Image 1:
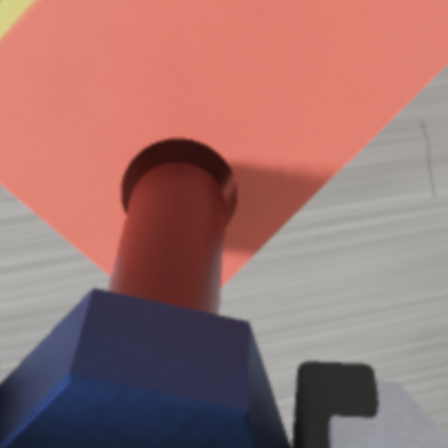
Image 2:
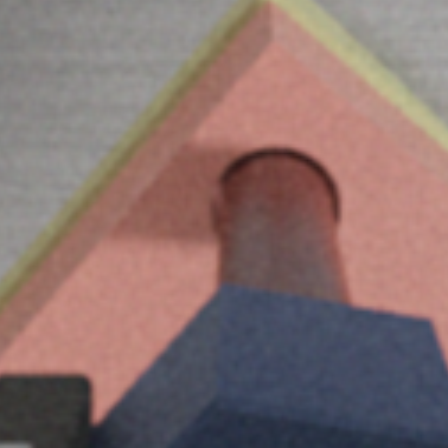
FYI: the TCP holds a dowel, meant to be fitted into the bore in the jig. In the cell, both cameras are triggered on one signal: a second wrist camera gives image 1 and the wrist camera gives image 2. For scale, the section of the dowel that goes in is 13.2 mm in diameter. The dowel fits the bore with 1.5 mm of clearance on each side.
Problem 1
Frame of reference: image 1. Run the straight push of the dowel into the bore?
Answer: Yes. It's lined up and straight, so push it straight in.
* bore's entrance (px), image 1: (179, 194)
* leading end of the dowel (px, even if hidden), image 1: (178, 205)
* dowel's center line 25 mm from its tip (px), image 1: (167, 272)
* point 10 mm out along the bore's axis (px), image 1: (175, 218)
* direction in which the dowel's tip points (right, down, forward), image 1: [0.03, -0.40, 0.91]
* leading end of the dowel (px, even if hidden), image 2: (275, 206)
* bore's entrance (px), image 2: (275, 209)
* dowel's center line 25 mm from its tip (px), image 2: (280, 276)
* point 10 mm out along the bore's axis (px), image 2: (277, 234)
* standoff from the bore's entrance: 2.0 mm
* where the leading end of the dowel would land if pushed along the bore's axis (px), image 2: (275, 201)
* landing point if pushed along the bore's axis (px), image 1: (179, 201)
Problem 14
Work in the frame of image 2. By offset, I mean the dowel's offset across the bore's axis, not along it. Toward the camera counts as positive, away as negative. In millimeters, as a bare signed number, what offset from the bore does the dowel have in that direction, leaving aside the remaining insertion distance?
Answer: 1.0
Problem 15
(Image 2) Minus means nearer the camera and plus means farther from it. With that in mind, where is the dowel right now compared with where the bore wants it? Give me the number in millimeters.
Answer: -1.0 mm
